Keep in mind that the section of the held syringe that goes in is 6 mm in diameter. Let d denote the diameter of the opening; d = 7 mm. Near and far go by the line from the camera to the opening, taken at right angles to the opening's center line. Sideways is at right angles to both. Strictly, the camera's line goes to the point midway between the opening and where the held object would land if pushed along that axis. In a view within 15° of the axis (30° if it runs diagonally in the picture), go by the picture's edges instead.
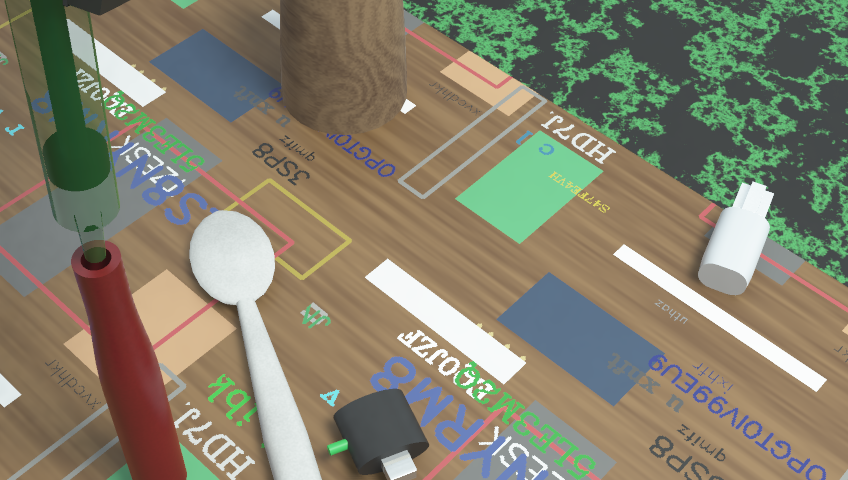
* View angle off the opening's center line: 41°
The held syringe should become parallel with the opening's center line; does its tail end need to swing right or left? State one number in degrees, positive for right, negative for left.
-3
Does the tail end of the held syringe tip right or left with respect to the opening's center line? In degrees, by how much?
Right, 3°
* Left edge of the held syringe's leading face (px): (85, 257)
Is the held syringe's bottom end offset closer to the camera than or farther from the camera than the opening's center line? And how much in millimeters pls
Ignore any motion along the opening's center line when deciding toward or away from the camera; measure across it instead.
Closer, 0.2 mm
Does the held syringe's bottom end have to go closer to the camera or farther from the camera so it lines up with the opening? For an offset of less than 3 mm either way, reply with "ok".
ok
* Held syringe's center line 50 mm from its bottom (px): (65, 96)
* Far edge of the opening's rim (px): (92, 247)
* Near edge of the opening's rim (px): (99, 269)
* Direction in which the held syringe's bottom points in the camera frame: [-0.09, 0.64, 0.77]
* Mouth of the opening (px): (96, 258)
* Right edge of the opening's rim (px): (111, 254)
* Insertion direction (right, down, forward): [-0.03, 0.64, 0.77]
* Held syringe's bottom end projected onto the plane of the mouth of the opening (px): (96, 259)
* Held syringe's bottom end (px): (95, 254)
